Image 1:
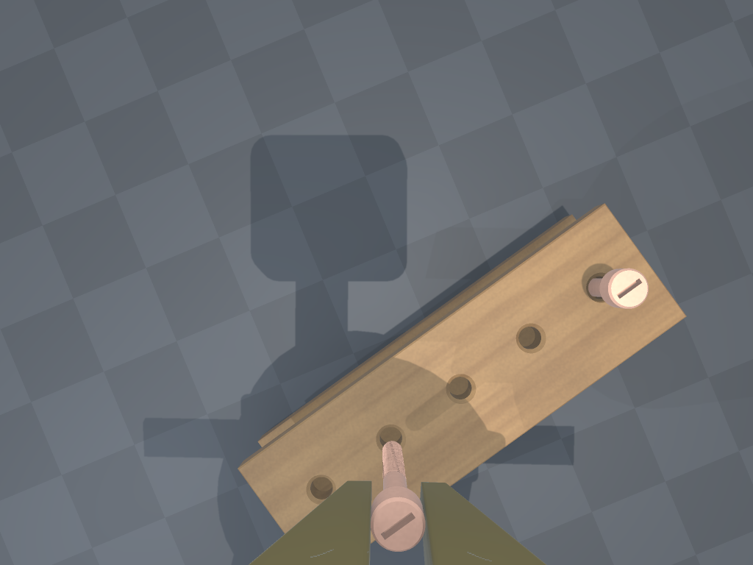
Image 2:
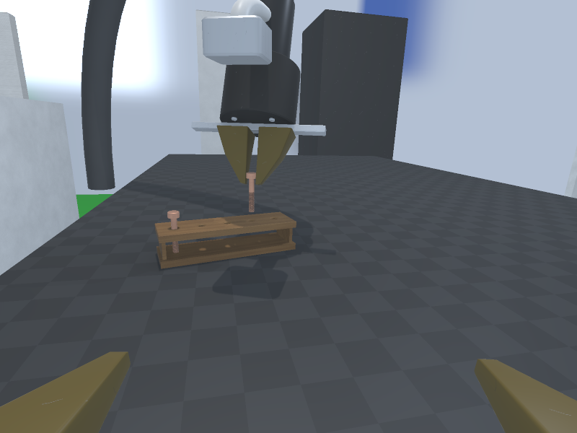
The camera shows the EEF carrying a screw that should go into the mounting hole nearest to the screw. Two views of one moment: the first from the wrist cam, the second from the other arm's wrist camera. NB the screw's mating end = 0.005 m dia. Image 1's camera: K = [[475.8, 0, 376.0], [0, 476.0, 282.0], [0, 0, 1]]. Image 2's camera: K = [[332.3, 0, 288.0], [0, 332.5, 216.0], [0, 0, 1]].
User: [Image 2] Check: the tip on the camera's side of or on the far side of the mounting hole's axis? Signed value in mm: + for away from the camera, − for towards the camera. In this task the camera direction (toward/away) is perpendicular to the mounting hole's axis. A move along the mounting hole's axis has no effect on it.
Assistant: 0
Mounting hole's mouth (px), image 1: (391,439)
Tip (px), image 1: (392,450)
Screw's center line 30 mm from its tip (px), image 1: (396,510)
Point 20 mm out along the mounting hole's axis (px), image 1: (393,469)
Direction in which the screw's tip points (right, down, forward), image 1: [0.00, -0.01, 1.00]
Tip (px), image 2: (251,211)
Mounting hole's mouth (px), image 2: (251,220)
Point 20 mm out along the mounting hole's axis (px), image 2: (251,199)
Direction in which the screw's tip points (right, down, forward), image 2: [-0.03, 0.97, 0.26]
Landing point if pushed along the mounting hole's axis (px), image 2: (251,220)
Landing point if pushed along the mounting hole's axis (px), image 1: (391,439)
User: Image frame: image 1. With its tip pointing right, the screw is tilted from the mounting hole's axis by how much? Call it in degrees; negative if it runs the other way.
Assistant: 0
